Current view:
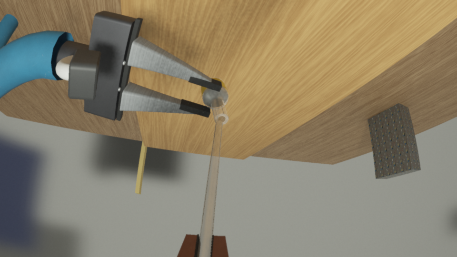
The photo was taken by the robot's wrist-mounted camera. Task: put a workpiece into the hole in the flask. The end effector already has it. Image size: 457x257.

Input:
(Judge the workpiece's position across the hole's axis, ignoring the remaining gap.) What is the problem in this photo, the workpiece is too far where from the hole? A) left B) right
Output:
A

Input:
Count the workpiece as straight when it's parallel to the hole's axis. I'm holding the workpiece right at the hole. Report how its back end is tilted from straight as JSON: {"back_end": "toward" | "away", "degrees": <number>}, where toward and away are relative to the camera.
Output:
{"back_end": "toward", "degrees": 11.9}

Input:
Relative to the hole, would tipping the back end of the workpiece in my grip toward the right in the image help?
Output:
Yes

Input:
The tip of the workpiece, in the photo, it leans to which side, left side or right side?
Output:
right
